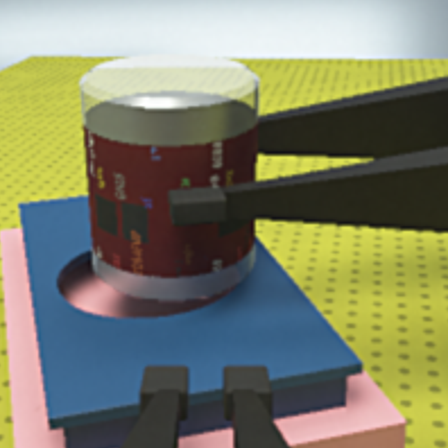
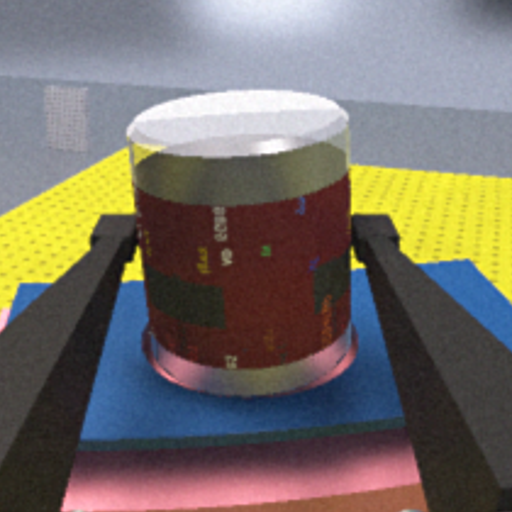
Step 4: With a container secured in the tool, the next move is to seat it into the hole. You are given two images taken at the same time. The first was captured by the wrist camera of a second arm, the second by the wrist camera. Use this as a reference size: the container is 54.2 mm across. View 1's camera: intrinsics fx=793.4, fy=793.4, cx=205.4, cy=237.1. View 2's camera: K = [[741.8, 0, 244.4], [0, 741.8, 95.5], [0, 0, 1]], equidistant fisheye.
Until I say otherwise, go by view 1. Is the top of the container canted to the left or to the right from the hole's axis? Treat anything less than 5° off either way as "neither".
neither

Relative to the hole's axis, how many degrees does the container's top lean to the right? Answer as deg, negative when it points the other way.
1

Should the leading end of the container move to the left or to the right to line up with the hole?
Left

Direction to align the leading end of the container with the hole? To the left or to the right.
Left

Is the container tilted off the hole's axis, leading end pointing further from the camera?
Yes

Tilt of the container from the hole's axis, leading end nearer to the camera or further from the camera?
Further
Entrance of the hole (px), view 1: (149, 273)
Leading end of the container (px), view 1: (174, 263)
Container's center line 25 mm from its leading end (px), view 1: (172, 195)
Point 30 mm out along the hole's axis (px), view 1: (144, 189)
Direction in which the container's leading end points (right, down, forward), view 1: [0.00, 0.89, 0.45]
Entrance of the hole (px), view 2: (249, 336)
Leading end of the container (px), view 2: (252, 343)
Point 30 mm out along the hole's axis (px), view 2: (250, 240)
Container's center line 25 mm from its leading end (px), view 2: (246, 262)
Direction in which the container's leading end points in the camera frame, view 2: [0.06, 0.97, 0.23]
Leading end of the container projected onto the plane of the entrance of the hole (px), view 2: (252, 351)
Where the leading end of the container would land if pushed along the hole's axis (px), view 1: (174, 270)
